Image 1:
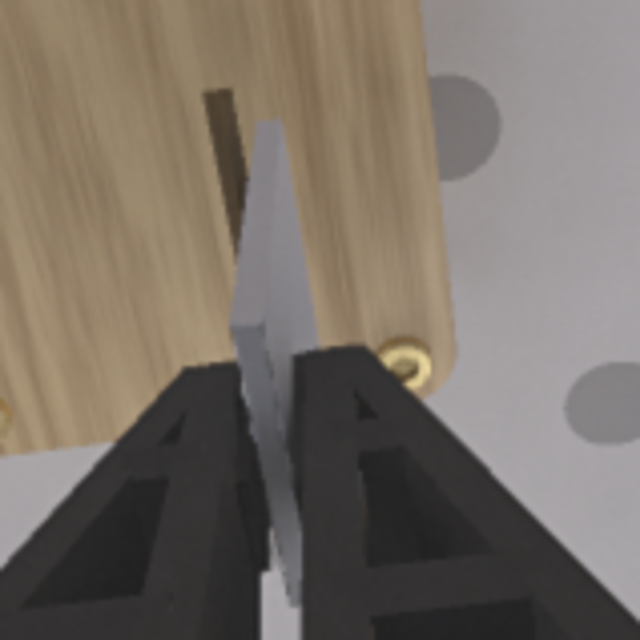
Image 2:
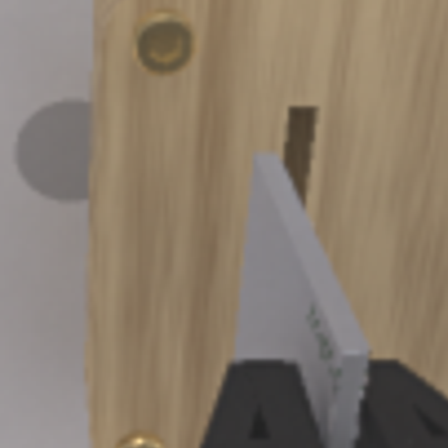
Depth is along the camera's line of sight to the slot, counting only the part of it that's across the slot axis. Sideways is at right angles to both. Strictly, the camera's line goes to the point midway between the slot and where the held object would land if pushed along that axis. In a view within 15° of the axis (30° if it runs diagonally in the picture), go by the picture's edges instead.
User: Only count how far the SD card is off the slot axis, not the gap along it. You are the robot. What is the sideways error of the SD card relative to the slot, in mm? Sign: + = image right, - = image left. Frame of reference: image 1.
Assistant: +4.7 mm
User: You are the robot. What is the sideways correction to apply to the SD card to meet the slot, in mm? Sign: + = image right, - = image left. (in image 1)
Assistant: -4.7 mm
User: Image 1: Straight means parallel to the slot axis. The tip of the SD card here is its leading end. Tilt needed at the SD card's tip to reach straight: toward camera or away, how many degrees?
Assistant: Away, 2°
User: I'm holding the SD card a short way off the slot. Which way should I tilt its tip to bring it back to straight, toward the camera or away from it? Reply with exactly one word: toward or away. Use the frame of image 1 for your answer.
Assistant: away
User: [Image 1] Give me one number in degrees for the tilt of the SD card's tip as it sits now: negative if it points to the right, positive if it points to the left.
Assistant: -2°
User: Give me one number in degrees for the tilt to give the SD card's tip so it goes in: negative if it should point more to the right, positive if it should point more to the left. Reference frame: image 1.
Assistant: +2°
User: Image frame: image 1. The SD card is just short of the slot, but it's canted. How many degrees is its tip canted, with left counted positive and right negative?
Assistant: -2°
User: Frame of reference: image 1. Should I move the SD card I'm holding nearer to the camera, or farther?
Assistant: I should move it farther.
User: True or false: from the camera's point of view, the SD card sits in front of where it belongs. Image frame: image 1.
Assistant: True
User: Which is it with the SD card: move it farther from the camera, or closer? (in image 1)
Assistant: Move it farther from the camera, 1.0 mm.
